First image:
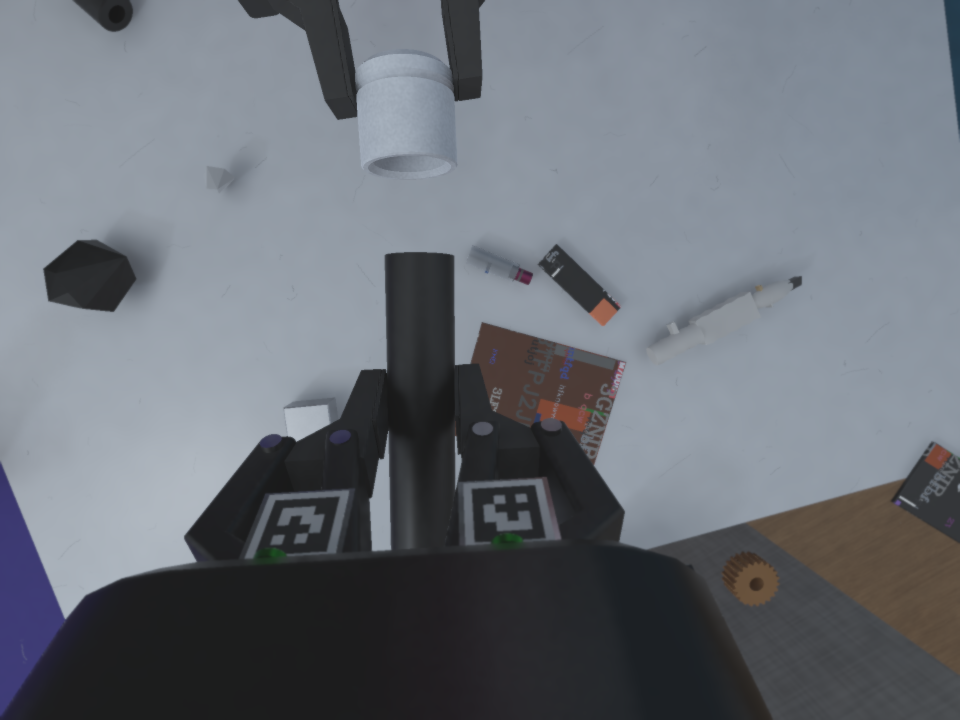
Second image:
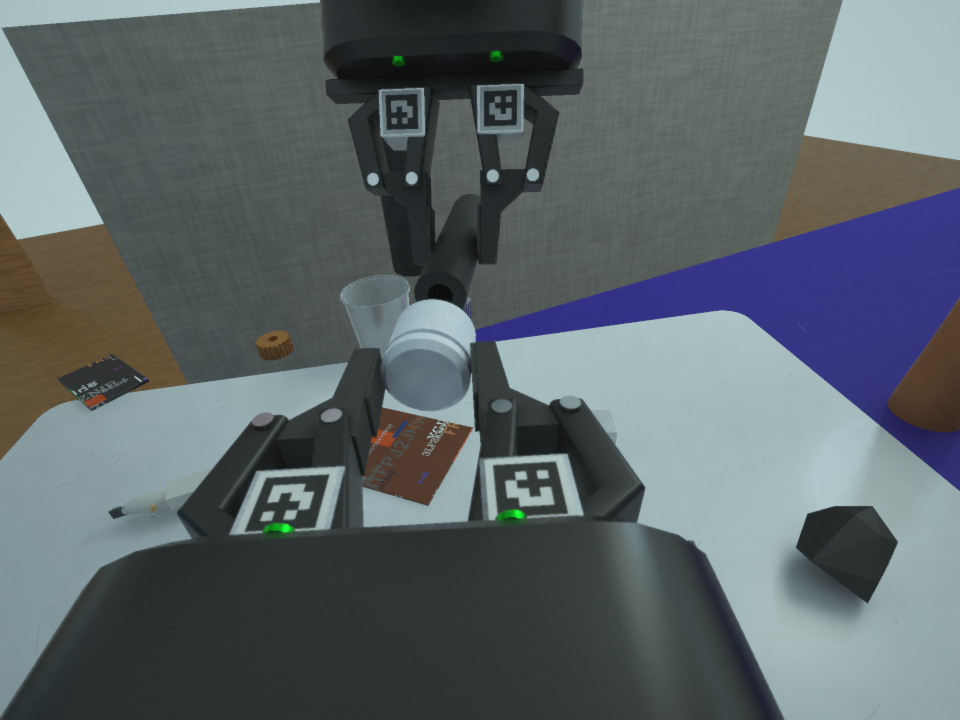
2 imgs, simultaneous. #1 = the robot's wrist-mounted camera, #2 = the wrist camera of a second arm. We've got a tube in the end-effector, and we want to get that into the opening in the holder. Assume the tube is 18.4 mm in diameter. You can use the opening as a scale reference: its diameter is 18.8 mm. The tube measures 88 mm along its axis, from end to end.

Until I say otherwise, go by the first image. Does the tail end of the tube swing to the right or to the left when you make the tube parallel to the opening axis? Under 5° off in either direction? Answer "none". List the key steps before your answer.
Tip at (419, 255)
50 mm back along its center line: (422, 439)
If it were straight, that would be at (430, 439)
The difference has a component of 8.2 px to the left
At about 3.61 px/mm, that's 8.2 / 3.61 = 2.3 mm
Its tail end leans asin(2.3 / 50) = 3° that way, so its tip points to the right
So: none
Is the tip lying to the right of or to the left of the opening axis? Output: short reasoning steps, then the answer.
Tip at (419, 255), opening at (409, 168)
Gap along the axis ≈ 22.8 mm
Pushed straight in, it lands at (414, 165)
Its miss has a component of 4.7 px to the right
Scale that way ≈ 3.86 px/mm
Offset = 4.7 / 3.86 = 1.2 mm
So: right
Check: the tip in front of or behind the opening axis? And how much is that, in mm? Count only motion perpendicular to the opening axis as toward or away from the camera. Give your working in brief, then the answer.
The first image: tip at (419, 255), opening at (409, 168)
The second image: tip at (440, 295), opening at (435, 334)
Let g be the gap along the axis, d the offset away from the first image's camera, and s the offset to the right in the first image
s ≈ 1.2 mm
In the first image it looks 21.5 mm out along the axis: 0.97 g + 0.26 d = 21.5
In the second image it looks 13.5 mm out along the axis: 0.54 g - 0.78 d - 0.31 s = 13.5
Solving: g = 22.7 mm, d = -2.1 mm
So: 2.1 mm in front
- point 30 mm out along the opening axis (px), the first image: (416, 284)
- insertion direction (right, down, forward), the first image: [-0.04, -0.99, -0.13]
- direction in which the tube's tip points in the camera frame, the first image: [0.00, -0.99, -0.13]
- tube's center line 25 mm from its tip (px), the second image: (451, 265)
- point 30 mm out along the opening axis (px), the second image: (447, 290)
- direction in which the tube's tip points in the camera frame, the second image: [-0.12, 0.59, -0.80]
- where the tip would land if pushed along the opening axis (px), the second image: (430, 329)
